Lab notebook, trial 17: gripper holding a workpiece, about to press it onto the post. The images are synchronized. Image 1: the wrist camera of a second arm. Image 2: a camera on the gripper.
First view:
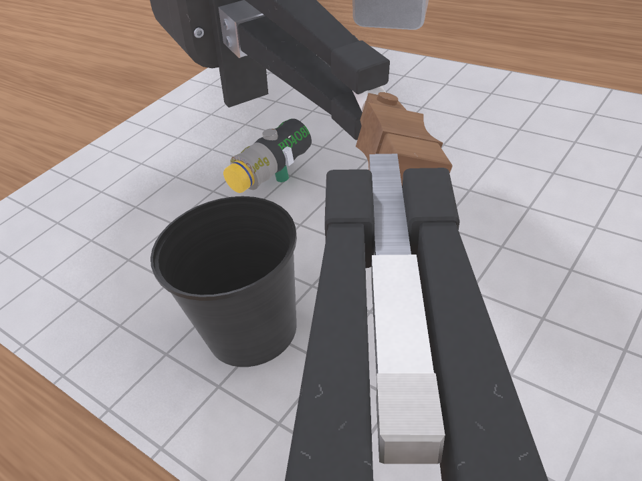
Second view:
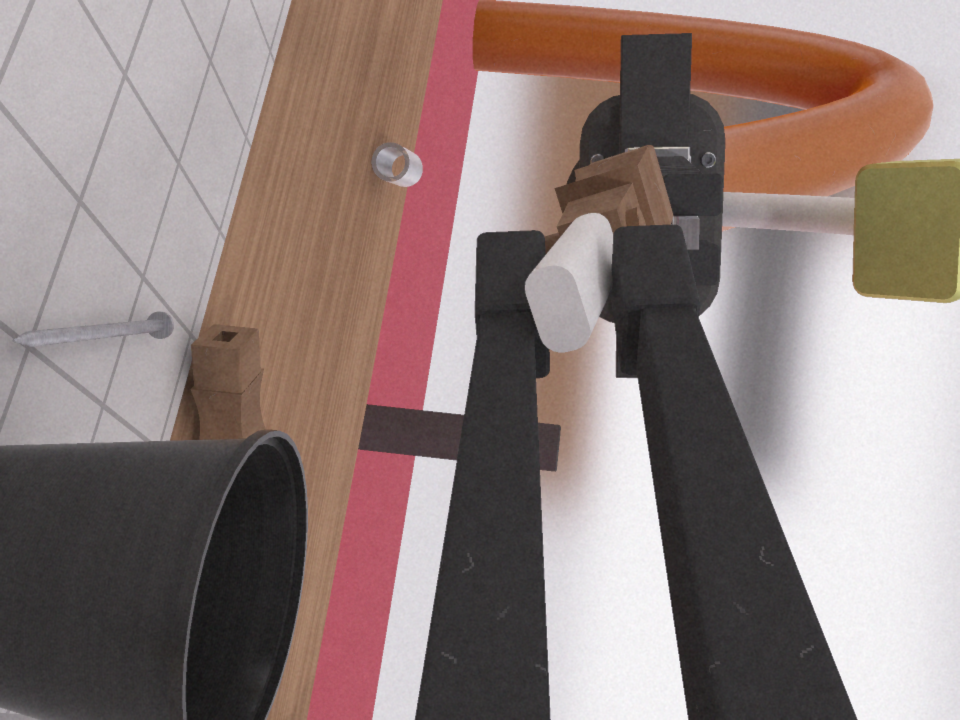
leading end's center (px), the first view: [416, 182]
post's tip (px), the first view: [383, 162]
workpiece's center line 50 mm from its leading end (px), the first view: [378, 109]
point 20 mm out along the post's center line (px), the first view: [379, 122]
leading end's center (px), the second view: [630, 191]
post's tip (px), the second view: [688, 234]
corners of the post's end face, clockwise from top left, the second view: [678, 219], [699, 219], [698, 249], [678, 249]
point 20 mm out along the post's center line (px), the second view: [691, 241]
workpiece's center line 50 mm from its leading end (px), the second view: [595, 248]
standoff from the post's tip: 10 mm
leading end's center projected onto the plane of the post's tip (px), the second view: [632, 190]
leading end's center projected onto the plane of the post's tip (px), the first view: [420, 204]
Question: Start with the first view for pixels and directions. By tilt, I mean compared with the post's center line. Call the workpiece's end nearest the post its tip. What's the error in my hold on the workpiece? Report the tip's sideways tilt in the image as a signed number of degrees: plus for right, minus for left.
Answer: 9°
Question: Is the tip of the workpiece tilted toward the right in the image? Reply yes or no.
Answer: yes
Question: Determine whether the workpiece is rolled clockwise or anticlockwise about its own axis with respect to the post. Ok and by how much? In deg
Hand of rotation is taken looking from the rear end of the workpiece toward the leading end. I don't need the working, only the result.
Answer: anticlockwise, 17°
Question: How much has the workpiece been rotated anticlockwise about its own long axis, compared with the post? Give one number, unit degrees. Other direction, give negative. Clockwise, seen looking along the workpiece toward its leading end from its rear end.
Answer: +17
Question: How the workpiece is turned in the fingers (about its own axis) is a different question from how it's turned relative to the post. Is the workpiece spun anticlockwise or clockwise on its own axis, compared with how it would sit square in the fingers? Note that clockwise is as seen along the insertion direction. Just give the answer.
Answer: anticlockwise
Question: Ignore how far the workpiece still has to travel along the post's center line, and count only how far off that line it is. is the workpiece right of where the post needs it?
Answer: yes
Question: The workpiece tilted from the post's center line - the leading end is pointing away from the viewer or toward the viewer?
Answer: toward
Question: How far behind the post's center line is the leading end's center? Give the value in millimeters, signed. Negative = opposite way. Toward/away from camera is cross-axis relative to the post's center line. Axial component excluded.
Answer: +13
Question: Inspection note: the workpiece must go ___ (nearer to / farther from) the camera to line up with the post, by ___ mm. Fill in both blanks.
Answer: Nearer to, 13 mm
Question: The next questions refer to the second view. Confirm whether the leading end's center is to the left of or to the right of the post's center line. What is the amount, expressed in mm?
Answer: left, 12 mm
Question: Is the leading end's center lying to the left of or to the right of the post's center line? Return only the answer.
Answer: left
